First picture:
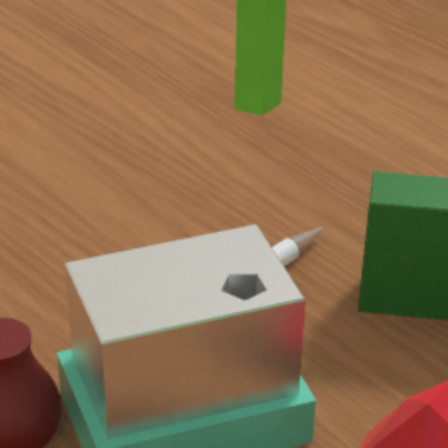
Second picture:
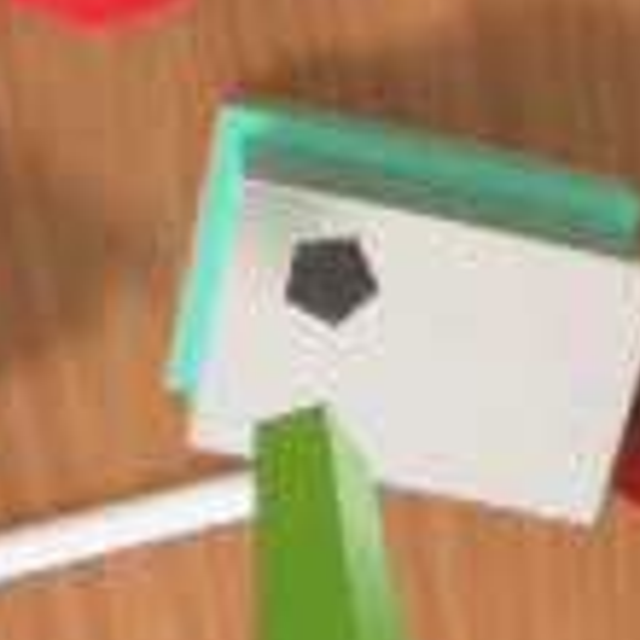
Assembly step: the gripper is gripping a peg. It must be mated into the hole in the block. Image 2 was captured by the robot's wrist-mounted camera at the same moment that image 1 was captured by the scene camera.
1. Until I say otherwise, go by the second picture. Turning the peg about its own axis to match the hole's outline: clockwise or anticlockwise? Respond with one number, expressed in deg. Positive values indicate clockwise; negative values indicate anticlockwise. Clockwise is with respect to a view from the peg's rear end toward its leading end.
11
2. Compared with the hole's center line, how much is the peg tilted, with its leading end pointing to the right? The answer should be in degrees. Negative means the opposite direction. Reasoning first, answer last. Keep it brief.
Leading end at (303,457)
30 mm back along its center line: (312,554)
If it were straight, that would be at (312,554)
The difference has a component of 0.0 px to the left
At about 9.08 px/mm, that's 0.0 / 9.08 = 0.0 mm
Its rear end leans asin(0.0 / 30) = 0° that way
Answer: 0
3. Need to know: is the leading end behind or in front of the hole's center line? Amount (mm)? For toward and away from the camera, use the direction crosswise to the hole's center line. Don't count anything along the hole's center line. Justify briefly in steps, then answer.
The second picture: leading end at (303,457), hole at (330,279)
The first picture: leading end at (255,103), hole at (243,285)
Let g be the gap along the axis, d the offset away from the second picture's camera, and s the offset to the right in the second picture
s ≈ -7.4 mm
In the second picture it looks 21.6 mm out along the axis: 0.25 g + 0.97 d + 0.05 s = 21.6
In the first picture it looks 58.1 mm out along the axis: 0.79 g + 0.46 d - 0.4 s = 58.1
Solving: g = 66.6 mm, d = 5.5 mm
Answer: Behind, 5.5 mm
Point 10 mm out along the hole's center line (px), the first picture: (244,262)
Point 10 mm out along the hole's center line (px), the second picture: (333,295)
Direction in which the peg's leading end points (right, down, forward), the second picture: [0.00, -0.43, 0.90]
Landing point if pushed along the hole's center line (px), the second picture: (290,316)
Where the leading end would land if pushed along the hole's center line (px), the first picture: (249,270)
